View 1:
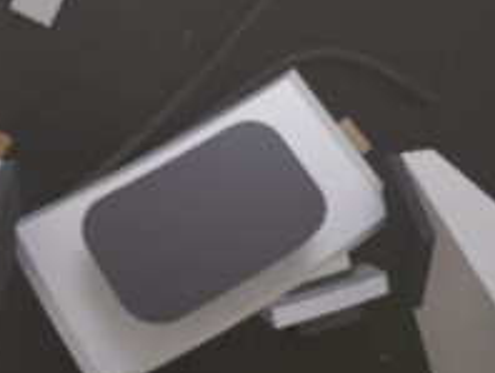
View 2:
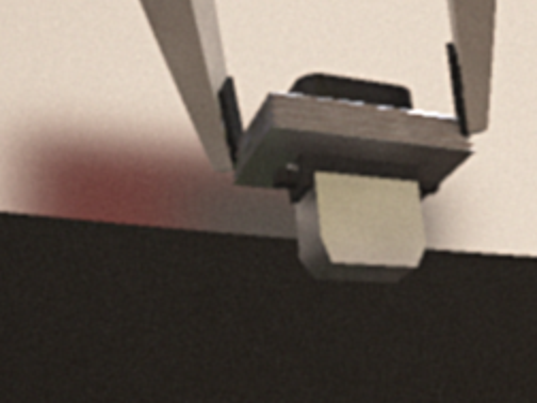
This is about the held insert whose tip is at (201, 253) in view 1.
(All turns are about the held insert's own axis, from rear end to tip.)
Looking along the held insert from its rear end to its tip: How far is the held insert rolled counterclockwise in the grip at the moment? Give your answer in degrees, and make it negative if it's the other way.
31.1
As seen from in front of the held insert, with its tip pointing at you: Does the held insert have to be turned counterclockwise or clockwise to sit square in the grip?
Counterclockwise
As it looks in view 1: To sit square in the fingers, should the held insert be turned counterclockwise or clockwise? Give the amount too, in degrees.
Clockwise, 31.1°
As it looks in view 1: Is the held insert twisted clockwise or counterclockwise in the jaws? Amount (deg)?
Counterclockwise, 31.1°
